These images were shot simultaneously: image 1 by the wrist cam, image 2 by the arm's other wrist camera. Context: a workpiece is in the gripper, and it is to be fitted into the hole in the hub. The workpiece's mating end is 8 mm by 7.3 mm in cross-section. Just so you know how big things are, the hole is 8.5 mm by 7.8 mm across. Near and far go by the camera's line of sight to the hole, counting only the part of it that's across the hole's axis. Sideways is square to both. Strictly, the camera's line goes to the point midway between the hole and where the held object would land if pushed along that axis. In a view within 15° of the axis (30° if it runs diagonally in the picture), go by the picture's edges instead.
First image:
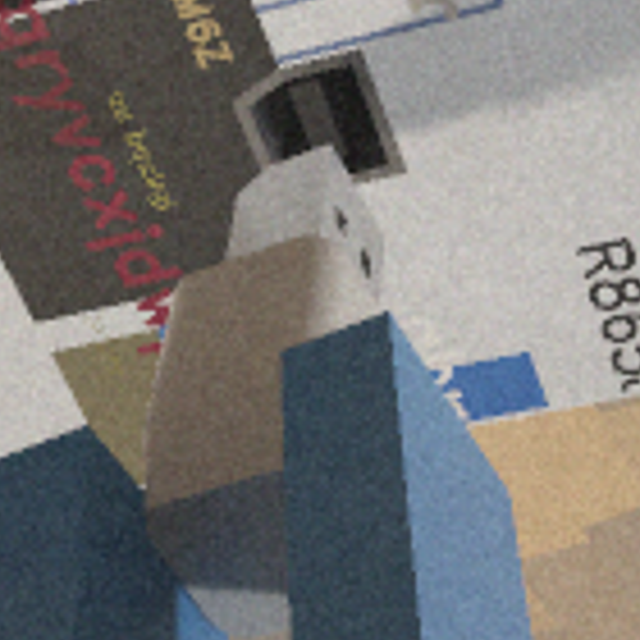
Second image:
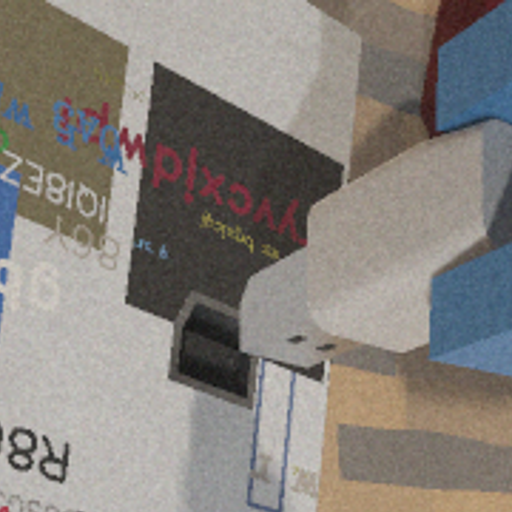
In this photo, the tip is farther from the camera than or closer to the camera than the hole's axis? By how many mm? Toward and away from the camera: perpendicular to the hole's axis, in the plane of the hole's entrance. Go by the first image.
0.0 mm
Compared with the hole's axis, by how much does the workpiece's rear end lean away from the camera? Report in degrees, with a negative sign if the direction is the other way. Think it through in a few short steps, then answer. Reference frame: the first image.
Tip at (307, 207)
30 mm back along its center line: (262, 546)
If it were straight, that would be at (262, 546)
The difference has a component of 0.0 px closer to the camera
At about 13.46 px/mm, that's 0.0 / 13.46 = 0.0 mm
Its rear end leans asin(0.0 / 30) = 0° that way
Final answer: 0
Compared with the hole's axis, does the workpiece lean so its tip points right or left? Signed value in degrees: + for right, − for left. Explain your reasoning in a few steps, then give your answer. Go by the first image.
Tip at (307, 207)
30 mm back along its center line: (262, 546)
If it were straight, that would be at (262, 546)
The difference has a component of 0.0 px right
At about 19.23 px/mm, that's 0.0 / 19.23 = 0.0 mm
Its rear end leans asin(0.0 / 30) = 0° that way
Final answer: 0
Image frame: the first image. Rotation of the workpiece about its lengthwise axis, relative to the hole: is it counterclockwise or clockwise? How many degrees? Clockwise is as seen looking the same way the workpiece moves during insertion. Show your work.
Across its tip, its midline runs from (257, 224) to (358, 188)
Matched to the hole, that would run from (254, 219) to (361, 194)
So it's rolled about 8° counterclockwise
Final answer: Counterclockwise, 8 degrees
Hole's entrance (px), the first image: (316, 128)
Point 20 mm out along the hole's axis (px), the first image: (292, 313)
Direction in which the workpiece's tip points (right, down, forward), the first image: [0.11, -0.58, 0.81]
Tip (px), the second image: (272, 322)
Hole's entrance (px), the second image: (216, 349)
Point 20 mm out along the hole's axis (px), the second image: (350, 284)
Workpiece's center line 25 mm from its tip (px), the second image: (472, 226)
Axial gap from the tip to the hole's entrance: 9.1 mm
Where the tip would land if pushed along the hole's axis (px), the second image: (216, 349)
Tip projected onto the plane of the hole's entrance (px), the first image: (317, 128)
